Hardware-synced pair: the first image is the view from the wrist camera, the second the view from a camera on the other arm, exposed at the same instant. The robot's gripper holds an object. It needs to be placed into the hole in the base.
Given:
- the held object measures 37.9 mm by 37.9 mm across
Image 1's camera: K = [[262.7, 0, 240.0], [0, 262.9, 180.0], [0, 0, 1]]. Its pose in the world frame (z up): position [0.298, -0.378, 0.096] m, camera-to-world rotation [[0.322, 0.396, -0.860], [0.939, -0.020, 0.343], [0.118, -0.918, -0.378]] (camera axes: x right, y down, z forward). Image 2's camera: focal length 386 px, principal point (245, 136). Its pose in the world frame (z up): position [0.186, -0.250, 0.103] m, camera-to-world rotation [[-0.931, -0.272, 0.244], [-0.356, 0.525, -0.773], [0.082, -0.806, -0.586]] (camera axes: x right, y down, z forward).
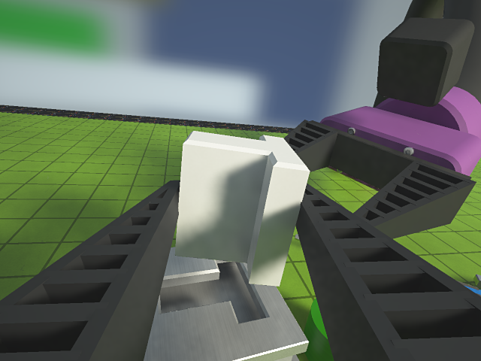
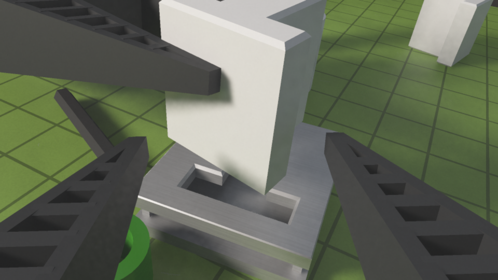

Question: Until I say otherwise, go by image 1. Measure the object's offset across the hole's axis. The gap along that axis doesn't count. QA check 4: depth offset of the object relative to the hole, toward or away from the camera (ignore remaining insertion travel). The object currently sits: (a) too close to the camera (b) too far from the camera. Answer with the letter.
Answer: b

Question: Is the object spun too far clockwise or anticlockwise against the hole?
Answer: clockwise
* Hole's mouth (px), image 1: (207, 286)
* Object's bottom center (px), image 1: (225, 249)
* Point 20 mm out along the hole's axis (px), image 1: (210, 247)
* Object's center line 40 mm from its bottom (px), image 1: (240, 156)
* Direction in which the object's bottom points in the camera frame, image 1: [-0.15, 0.92, 0.37]
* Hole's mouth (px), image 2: (252, 168)
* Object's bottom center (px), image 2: (251, 138)
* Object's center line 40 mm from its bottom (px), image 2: (263, 19)
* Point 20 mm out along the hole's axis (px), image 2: (257, 123)
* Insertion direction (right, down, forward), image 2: [-0.08, 0.81, 0.59]
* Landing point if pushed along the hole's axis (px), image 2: (246, 179)
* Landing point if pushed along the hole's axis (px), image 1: (221, 283)
